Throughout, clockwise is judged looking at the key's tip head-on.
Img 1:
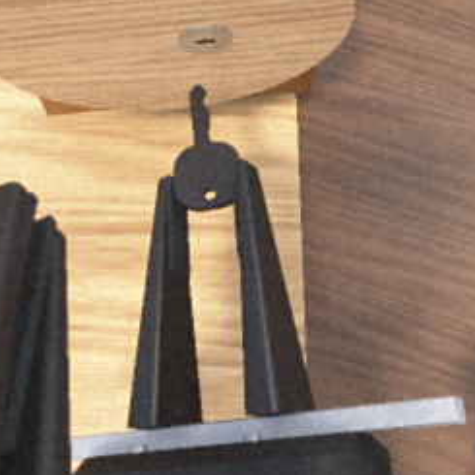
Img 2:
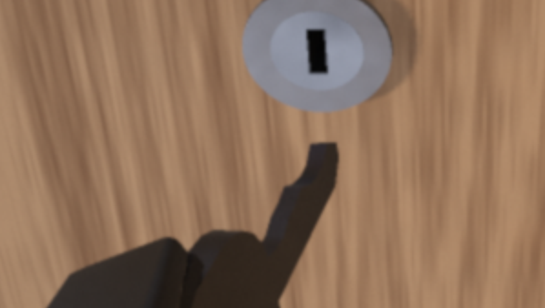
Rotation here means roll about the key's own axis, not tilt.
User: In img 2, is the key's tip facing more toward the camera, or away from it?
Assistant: Away

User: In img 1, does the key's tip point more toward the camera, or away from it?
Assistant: Away

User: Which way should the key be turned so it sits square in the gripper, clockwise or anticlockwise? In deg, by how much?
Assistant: 18 degrees clockwise
